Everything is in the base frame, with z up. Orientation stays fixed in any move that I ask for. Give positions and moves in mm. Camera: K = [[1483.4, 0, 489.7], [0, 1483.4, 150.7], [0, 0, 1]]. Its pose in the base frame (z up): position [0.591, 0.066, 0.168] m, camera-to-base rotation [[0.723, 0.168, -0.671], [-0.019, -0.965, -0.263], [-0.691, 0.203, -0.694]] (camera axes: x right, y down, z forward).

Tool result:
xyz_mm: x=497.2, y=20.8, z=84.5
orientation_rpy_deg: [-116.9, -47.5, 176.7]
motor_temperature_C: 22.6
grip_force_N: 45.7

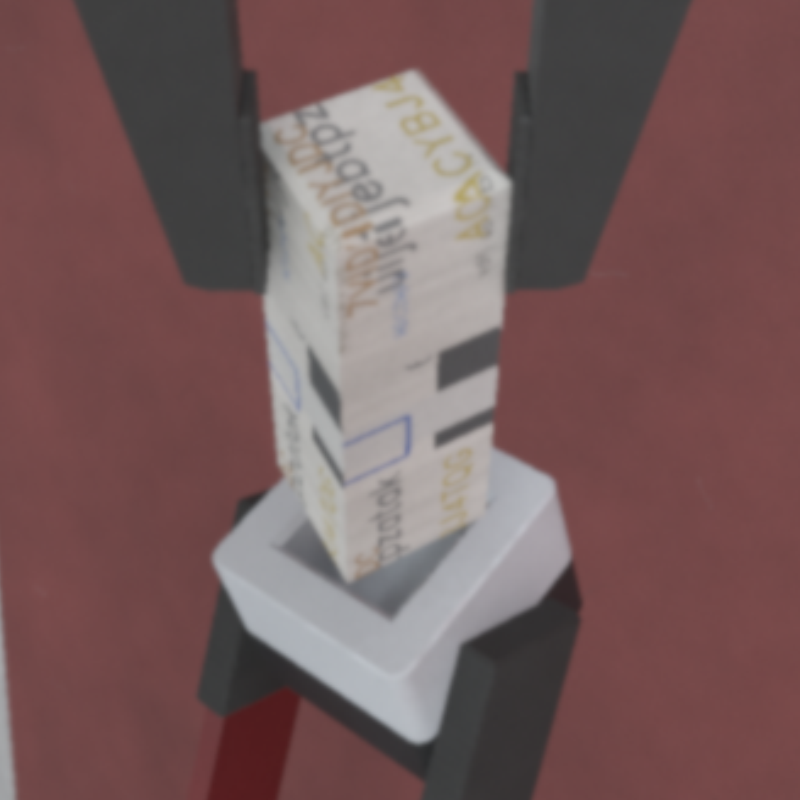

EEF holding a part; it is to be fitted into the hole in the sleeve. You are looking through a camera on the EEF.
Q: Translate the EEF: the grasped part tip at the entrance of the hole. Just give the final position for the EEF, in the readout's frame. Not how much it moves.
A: x=494.4, y=15.7, z=81.9
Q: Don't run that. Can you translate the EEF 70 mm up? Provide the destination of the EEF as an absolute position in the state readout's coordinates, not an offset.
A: x=497.2, y=20.8, z=154.5
